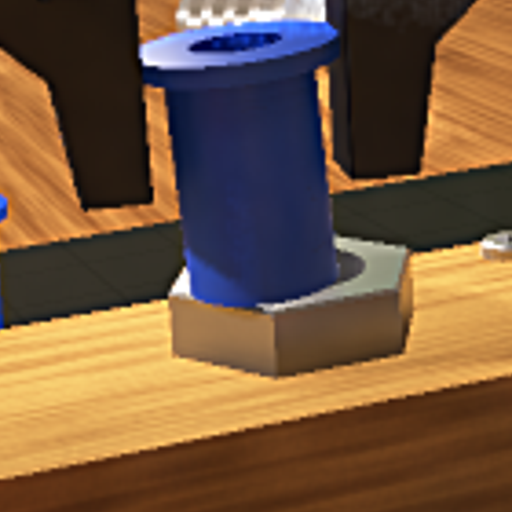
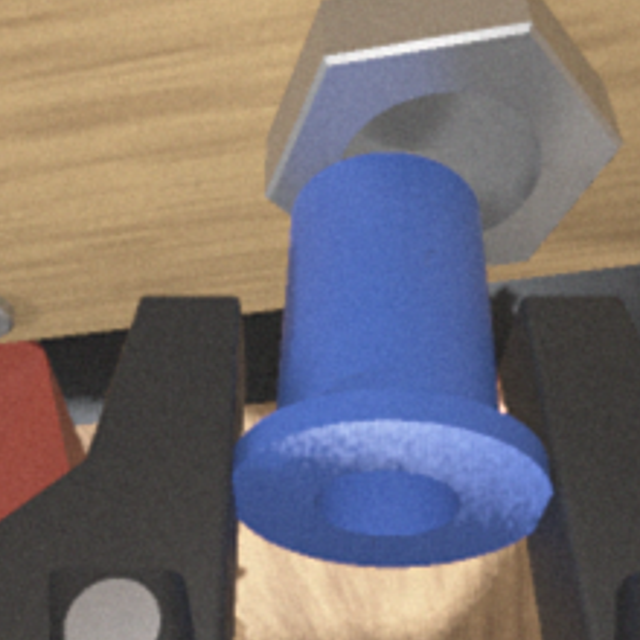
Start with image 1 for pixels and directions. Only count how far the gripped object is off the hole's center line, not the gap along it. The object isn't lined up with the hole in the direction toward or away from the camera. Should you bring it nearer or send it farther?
Farther

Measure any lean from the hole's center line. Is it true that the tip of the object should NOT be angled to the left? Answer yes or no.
no

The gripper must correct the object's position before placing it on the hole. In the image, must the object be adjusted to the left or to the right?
To the right

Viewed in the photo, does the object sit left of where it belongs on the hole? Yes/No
Yes

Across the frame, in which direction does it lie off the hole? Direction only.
left
